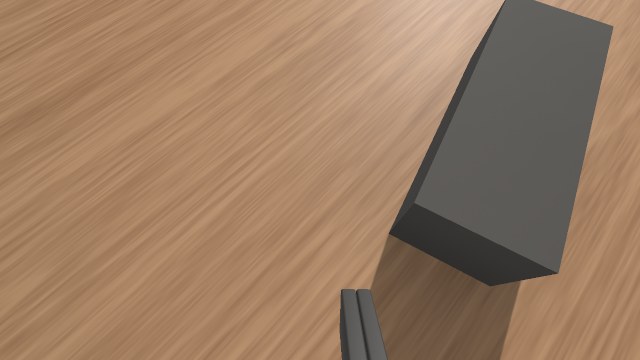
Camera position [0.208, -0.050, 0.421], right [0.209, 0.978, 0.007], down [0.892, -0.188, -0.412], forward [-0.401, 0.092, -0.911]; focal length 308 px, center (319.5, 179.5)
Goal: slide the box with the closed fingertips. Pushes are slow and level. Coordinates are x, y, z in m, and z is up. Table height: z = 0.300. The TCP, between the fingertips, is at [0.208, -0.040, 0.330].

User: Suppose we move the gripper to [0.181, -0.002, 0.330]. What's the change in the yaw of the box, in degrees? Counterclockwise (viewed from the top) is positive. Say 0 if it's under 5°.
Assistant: 0

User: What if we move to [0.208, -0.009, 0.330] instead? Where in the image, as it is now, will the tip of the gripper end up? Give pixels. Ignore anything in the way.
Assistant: [457, 284]

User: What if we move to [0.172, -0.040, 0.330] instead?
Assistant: [326, 190]

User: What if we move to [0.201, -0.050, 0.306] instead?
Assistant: [313, 299]

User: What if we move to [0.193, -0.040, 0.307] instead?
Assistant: [337, 268]

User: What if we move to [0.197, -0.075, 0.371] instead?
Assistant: [146, 281]
